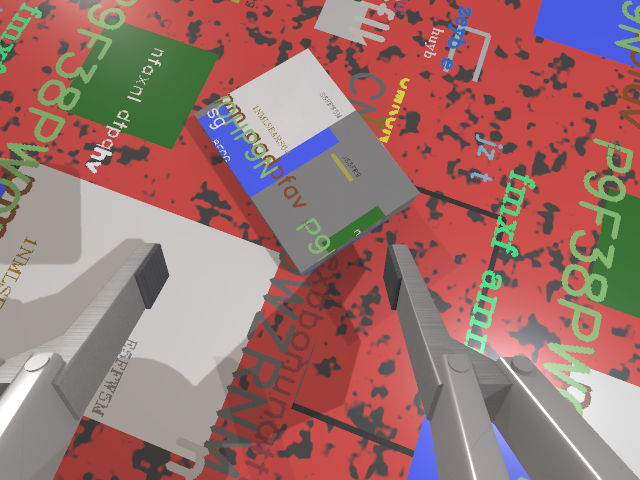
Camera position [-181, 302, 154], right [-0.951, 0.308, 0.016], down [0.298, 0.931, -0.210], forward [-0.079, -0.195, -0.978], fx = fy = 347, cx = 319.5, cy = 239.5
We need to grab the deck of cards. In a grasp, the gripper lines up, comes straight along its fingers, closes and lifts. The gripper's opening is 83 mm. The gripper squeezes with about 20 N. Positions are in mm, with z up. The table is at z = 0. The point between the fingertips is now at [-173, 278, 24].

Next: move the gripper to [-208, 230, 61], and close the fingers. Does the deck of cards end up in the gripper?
No

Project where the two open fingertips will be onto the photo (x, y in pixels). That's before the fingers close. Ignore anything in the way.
[191, 59] and [458, 63]

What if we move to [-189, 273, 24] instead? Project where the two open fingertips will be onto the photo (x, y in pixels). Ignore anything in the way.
[204, 232] and [419, 234]

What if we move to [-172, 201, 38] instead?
[101, 62] and [319, 65]

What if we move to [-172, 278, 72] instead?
[74, 230] and [419, 233]

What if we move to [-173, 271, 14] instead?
[171, 246] and [374, 248]

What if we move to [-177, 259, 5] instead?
[182, 222] and [369, 224]

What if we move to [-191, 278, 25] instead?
[210, 244] and [430, 246]

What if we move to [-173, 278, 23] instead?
[166, 259] and [384, 261]
